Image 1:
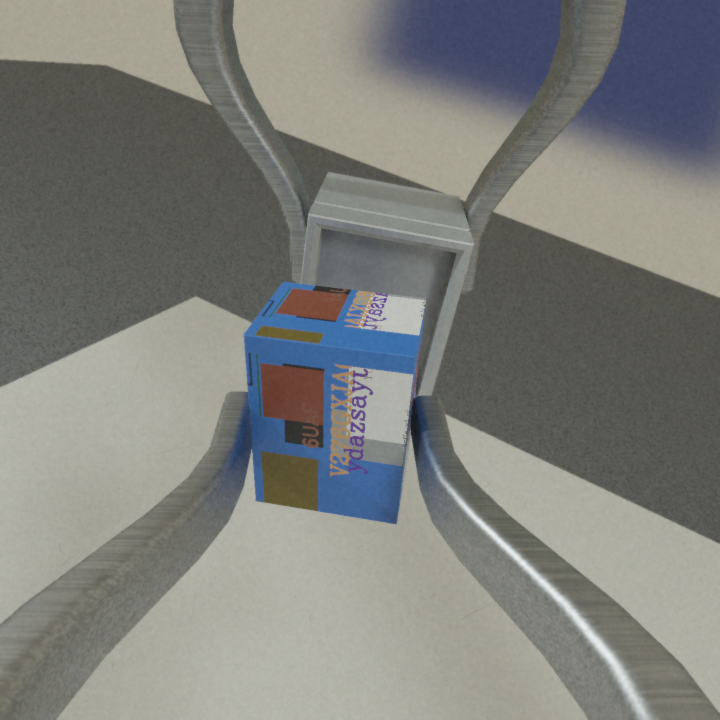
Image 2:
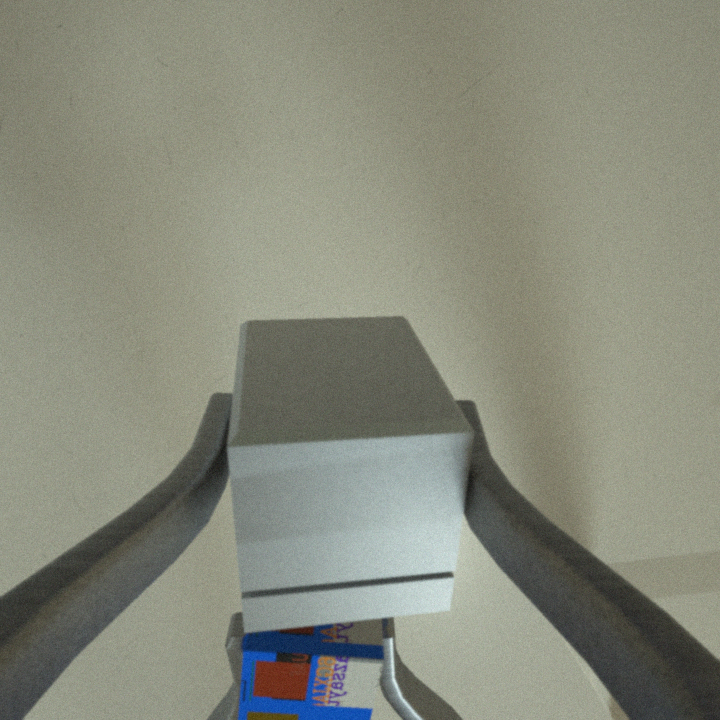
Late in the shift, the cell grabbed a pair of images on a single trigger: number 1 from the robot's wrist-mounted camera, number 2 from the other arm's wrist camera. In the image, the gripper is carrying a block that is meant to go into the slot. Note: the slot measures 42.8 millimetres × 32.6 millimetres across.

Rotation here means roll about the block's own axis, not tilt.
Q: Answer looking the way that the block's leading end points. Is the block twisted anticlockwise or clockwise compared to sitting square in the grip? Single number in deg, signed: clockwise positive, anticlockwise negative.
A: 0
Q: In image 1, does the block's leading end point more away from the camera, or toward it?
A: Away
